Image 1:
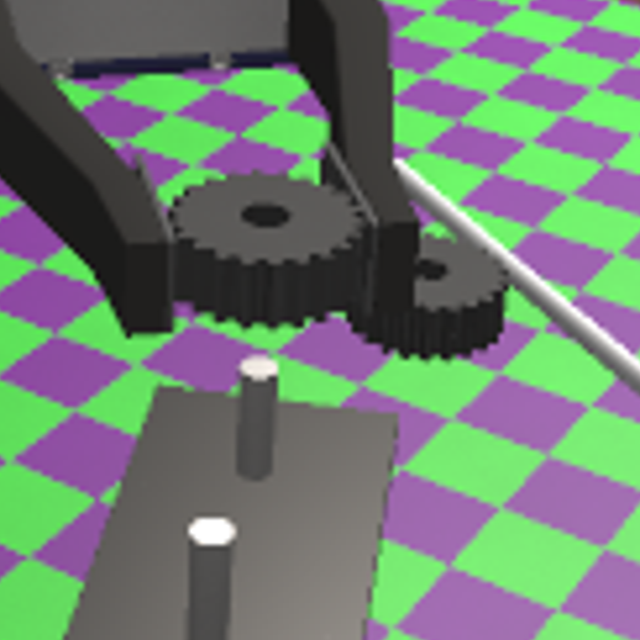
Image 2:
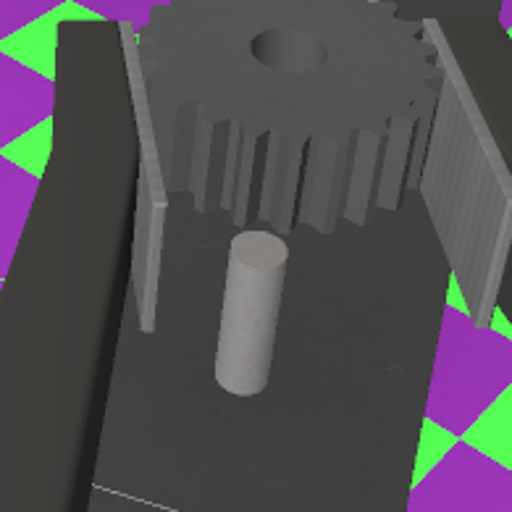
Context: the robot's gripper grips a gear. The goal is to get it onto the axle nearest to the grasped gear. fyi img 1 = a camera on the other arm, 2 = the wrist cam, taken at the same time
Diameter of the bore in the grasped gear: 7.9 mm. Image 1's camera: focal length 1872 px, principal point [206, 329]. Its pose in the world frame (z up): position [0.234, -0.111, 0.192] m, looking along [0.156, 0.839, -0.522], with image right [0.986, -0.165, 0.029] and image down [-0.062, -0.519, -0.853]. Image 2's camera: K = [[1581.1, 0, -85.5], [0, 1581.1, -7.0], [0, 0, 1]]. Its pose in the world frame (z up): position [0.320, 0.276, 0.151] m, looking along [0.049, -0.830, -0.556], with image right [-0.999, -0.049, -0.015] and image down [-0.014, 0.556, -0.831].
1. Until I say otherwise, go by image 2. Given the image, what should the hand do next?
It's lined up and straight, so push it straight on.
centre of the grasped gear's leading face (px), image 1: [262, 279]
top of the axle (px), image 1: [259, 367]
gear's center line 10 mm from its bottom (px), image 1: [265, 223]
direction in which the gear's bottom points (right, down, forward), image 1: [-0.03, 0.85, 0.52]
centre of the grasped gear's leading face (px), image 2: [276, 137]
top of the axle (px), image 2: [259, 249]
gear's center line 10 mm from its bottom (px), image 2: [287, 61]
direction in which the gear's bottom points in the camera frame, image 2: [0.02, 0.83, 0.55]
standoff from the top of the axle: 16.4 mm
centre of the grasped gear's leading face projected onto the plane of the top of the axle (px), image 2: [260, 249]
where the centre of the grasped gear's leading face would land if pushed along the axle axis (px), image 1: [258, 367]
